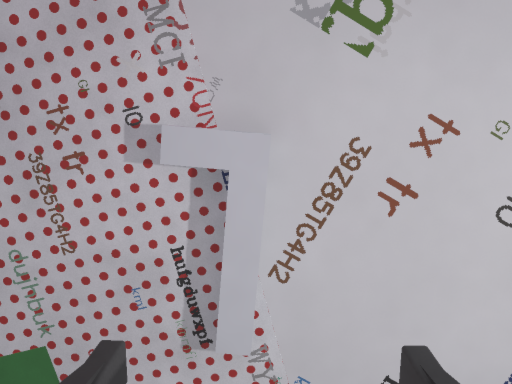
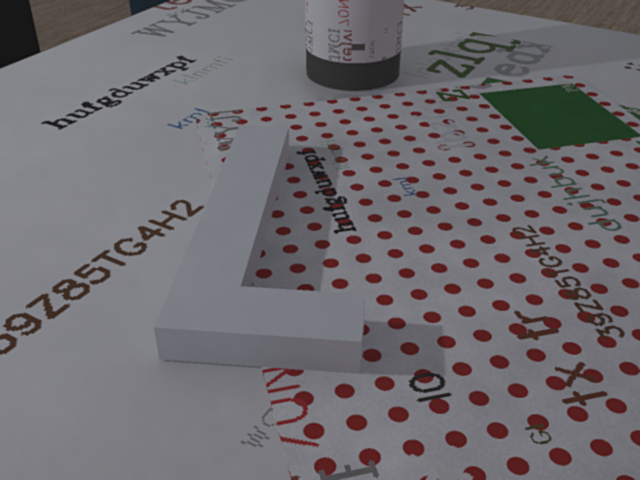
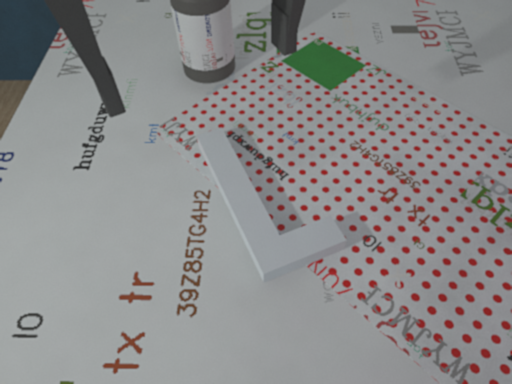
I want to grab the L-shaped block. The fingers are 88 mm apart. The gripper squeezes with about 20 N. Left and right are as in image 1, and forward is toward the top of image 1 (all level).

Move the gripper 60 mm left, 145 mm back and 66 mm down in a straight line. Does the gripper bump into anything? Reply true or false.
false
